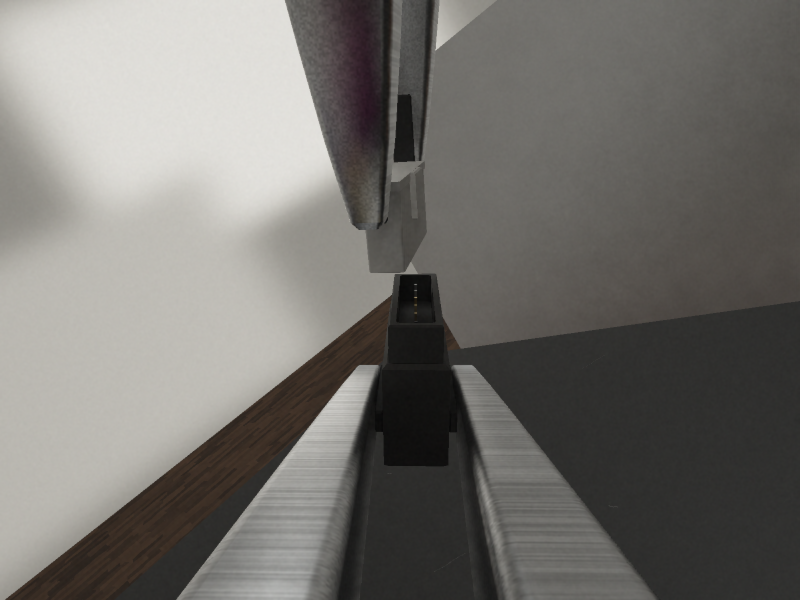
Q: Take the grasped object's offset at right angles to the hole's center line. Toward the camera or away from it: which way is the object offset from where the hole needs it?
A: Away

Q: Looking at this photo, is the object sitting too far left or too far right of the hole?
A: It's sitting too far left.

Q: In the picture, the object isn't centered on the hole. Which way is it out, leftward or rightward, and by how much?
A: Leftward, 3.6 mm

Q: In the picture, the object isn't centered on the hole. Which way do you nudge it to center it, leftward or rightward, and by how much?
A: Rightward, 3.6 mm

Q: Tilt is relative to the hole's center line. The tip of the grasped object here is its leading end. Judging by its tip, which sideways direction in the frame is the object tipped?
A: Right

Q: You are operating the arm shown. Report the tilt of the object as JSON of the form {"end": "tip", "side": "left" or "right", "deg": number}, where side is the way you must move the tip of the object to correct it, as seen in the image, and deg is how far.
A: {"end": "tip", "side": "left", "deg": 3}

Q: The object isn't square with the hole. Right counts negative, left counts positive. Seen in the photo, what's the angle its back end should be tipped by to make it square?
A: -3°

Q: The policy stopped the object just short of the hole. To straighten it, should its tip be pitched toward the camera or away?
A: Its tip should be pitched toward the camera.

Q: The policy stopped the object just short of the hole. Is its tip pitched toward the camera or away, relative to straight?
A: Its tip is pitched away from the camera.

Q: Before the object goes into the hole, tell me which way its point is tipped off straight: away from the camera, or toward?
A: Away
